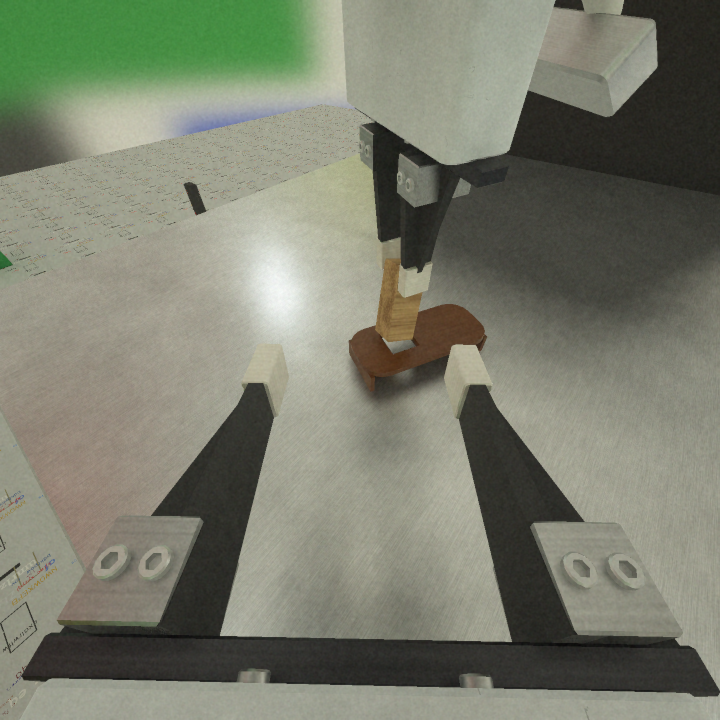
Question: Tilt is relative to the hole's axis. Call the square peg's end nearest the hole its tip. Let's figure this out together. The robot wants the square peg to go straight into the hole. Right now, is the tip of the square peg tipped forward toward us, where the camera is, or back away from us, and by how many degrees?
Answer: Forward toward us, 19 degrees.

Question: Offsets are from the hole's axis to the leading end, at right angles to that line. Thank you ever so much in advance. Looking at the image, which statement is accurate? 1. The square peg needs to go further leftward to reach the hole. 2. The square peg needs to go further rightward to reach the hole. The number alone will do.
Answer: 2

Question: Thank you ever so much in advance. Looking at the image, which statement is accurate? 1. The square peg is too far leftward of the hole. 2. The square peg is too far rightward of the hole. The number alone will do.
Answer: 1

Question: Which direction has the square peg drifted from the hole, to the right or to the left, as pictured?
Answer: It has drifted to the left.

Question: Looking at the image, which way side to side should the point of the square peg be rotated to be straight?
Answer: Right
